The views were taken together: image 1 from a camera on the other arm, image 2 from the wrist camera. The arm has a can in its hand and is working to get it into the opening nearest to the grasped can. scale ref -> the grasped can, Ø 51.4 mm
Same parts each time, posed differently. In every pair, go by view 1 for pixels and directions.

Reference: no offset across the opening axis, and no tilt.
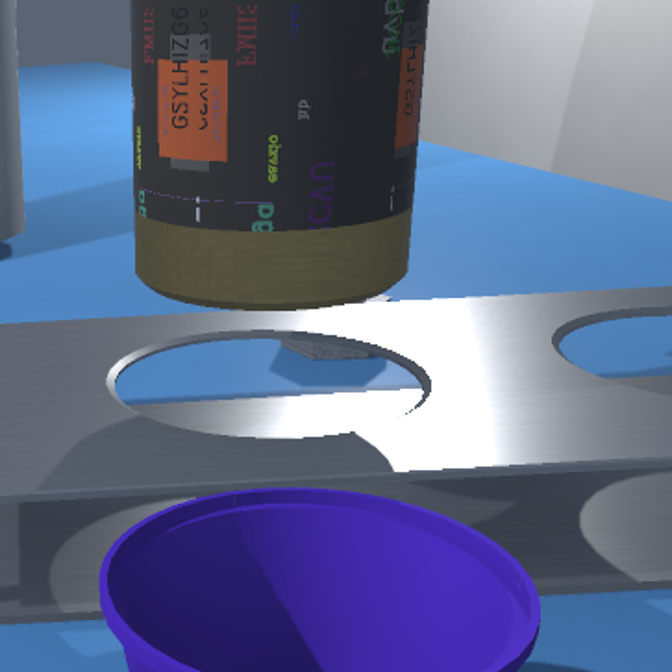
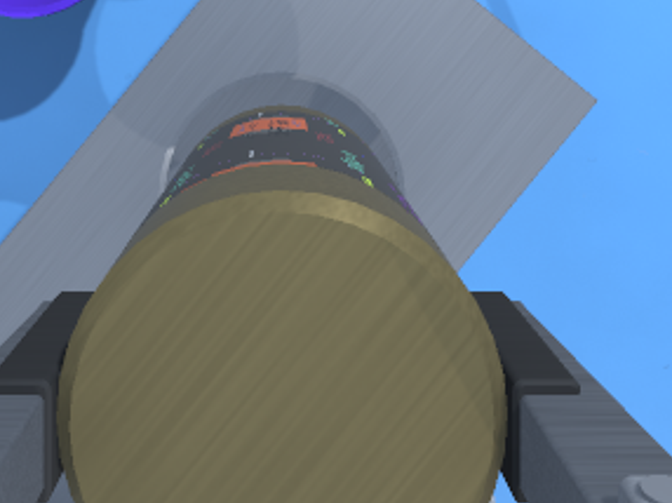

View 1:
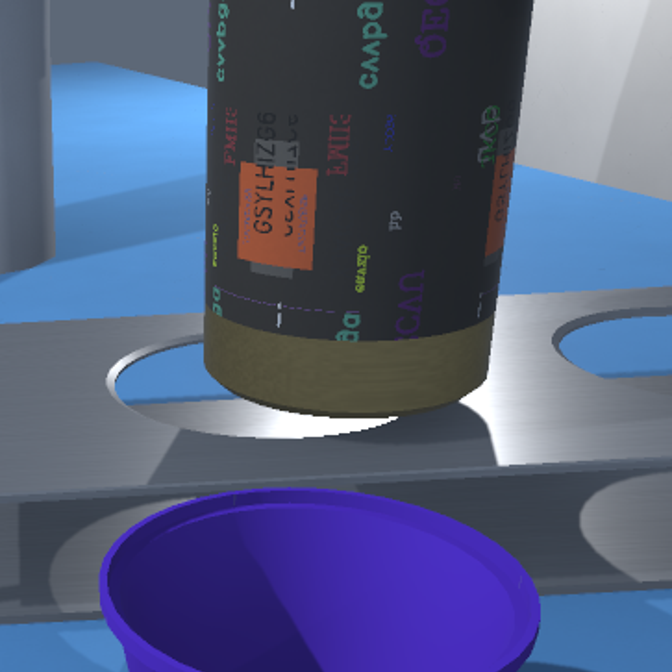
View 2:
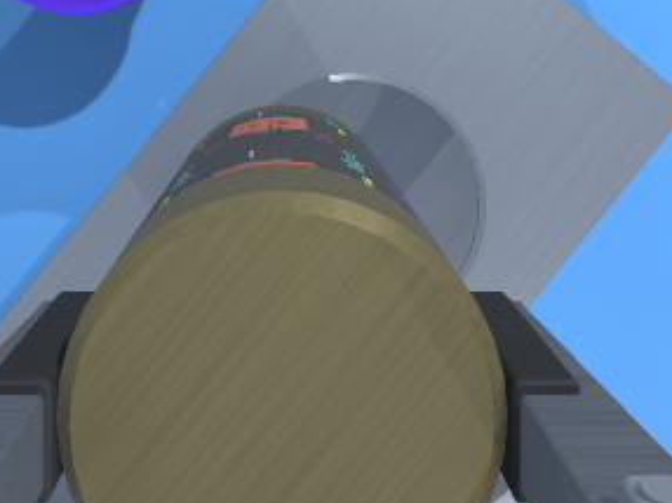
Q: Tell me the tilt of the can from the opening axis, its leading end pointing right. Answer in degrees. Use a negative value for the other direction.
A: -1

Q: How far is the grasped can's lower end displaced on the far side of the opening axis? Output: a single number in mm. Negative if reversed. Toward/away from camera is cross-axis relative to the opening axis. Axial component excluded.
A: -9.9

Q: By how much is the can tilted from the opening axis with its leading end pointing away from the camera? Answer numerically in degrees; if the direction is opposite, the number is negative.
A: 1

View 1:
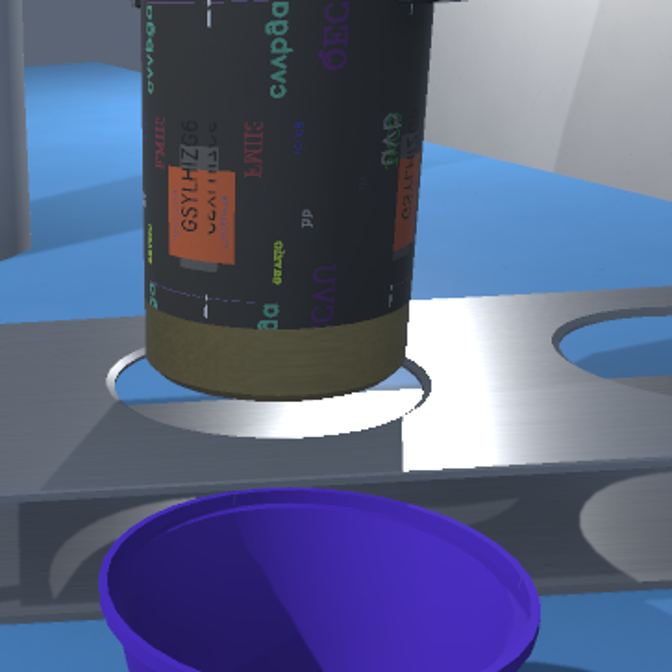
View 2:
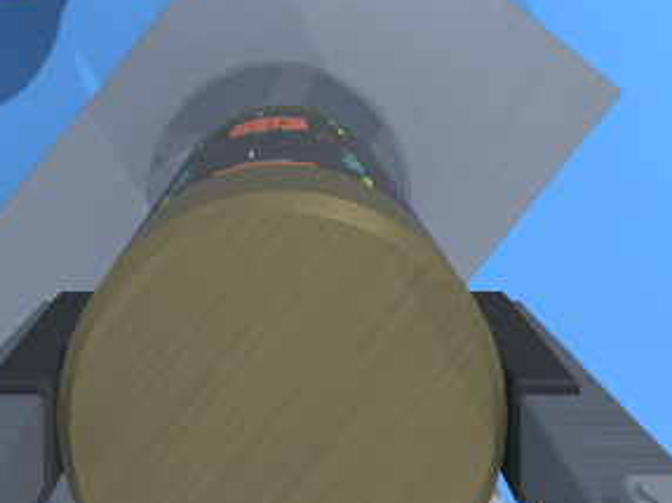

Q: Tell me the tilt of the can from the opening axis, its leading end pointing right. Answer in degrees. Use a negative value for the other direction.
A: 0

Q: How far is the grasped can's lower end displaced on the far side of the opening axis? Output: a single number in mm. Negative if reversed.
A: 3.9

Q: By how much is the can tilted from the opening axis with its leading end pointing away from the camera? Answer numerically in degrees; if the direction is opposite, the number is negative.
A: 0

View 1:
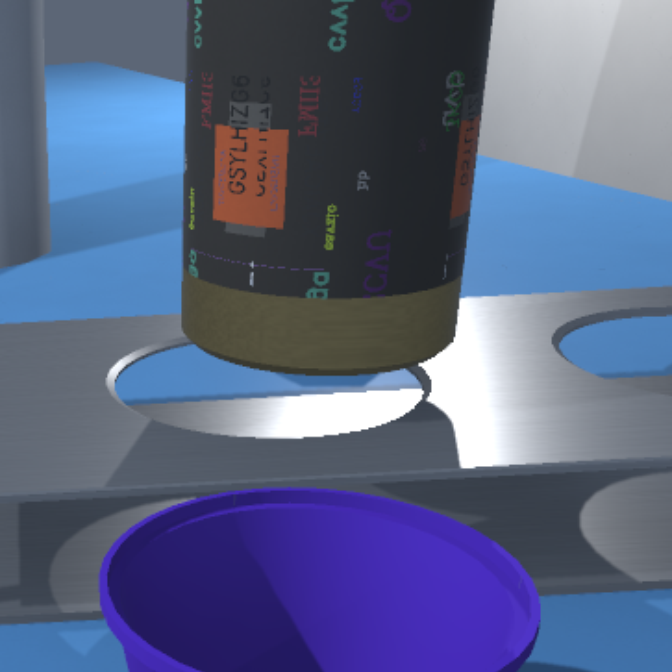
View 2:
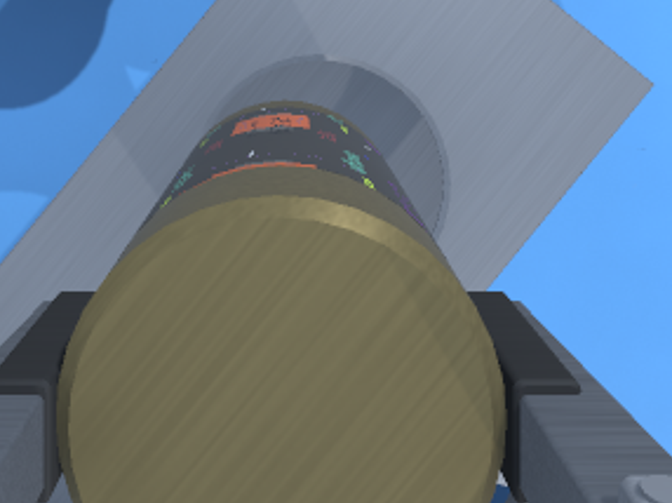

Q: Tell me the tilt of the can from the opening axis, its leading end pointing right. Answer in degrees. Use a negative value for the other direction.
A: -1

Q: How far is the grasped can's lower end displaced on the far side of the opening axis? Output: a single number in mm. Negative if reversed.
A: -2.1

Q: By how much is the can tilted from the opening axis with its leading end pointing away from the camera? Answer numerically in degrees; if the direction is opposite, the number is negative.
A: 0

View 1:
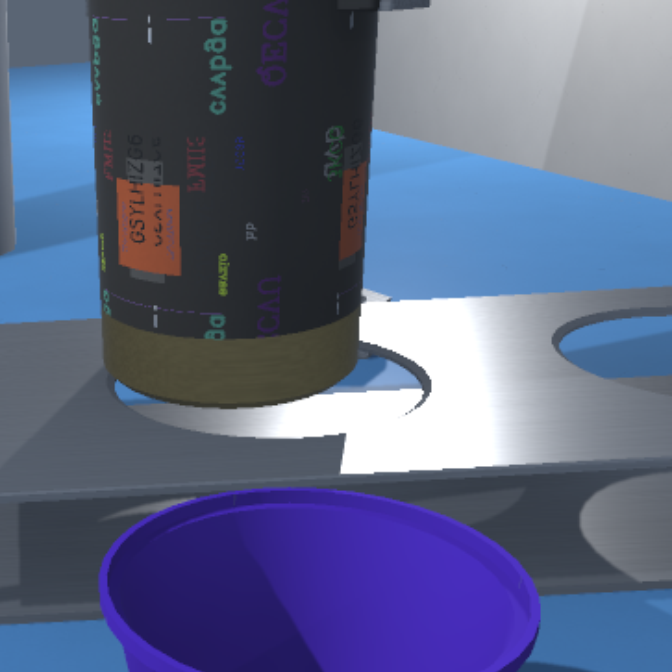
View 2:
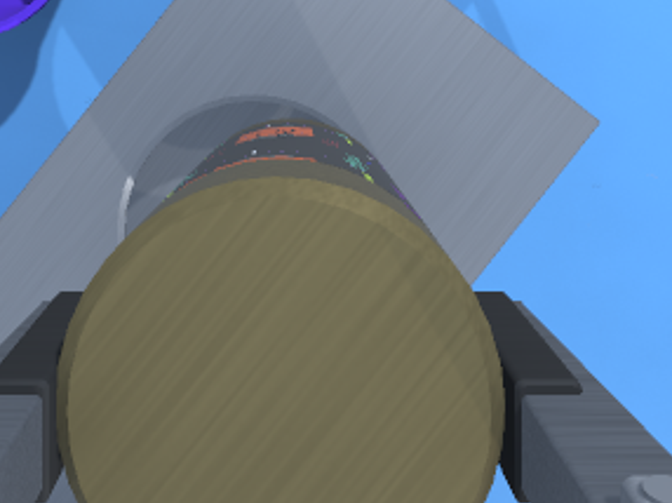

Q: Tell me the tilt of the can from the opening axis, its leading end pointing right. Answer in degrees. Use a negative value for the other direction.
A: 0

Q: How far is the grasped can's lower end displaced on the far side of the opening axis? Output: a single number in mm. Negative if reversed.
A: 5.1

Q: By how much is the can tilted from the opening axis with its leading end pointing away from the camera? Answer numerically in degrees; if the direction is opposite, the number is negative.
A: 2
